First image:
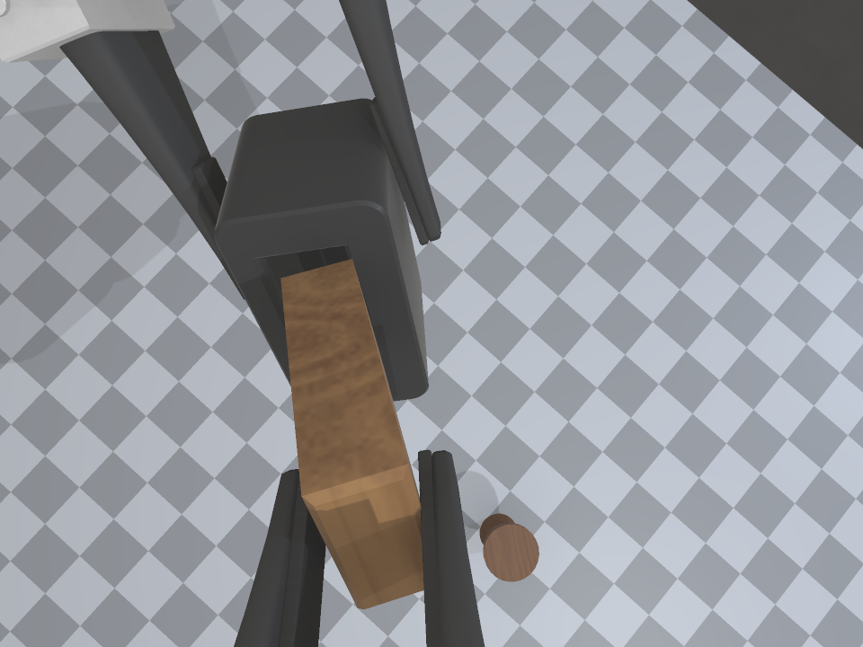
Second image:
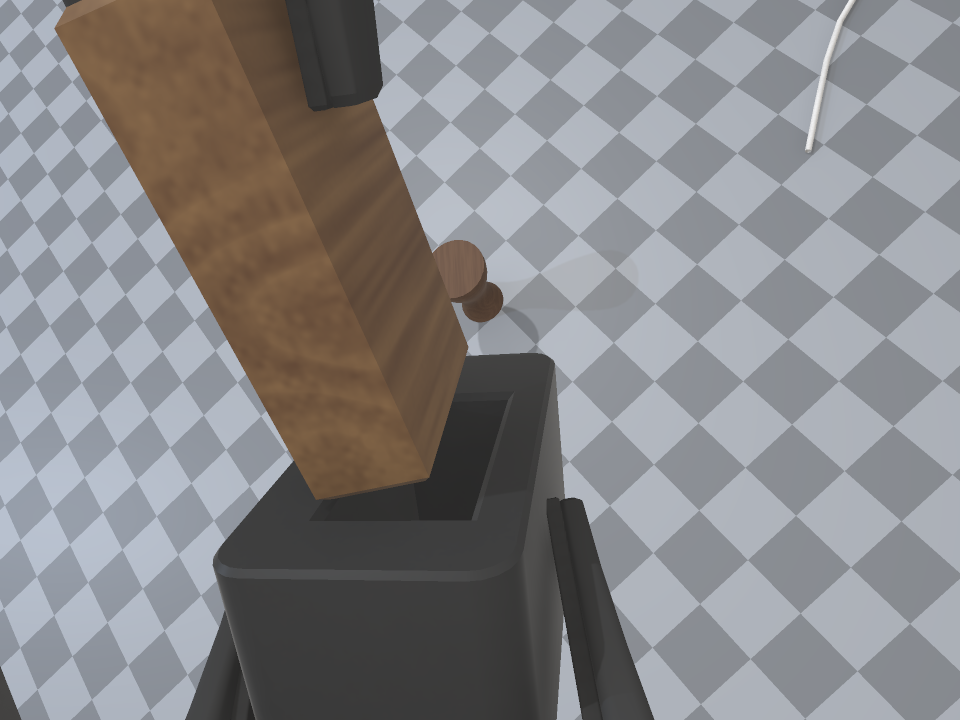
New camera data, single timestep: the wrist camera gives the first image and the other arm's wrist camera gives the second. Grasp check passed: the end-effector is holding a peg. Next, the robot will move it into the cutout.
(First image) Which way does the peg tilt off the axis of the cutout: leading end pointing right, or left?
left

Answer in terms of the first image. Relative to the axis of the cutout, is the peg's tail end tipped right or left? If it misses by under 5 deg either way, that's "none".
right

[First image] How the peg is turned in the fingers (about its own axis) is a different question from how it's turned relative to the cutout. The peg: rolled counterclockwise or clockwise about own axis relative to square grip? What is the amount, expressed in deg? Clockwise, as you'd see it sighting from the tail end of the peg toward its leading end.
1 deg counterclockwise

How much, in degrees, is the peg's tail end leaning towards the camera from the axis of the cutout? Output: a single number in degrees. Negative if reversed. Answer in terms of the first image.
12

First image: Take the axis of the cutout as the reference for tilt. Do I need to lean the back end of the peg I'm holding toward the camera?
No.
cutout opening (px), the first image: (323,313)
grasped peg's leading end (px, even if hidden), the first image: (336,325)
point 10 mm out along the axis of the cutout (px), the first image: (321,349)
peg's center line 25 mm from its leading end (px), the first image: (353,408)
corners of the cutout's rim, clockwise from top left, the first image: (257,261), (344,248), (378,356), (306,366)
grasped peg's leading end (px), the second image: (405,421)
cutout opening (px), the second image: (428,445)
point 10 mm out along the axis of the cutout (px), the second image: (418,375)
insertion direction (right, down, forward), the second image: [0.11, 0.94, 0.33]
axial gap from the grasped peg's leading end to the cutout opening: 3 mm
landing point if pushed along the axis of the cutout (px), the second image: (408,444)
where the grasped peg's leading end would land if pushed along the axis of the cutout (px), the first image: (336,312)

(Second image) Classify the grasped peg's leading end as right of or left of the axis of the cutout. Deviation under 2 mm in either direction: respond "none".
left

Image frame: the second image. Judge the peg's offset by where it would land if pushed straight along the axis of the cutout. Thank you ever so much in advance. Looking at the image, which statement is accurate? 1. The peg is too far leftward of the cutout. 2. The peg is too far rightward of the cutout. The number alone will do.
1

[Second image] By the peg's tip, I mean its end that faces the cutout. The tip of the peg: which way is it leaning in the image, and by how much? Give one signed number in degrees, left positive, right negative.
-14°
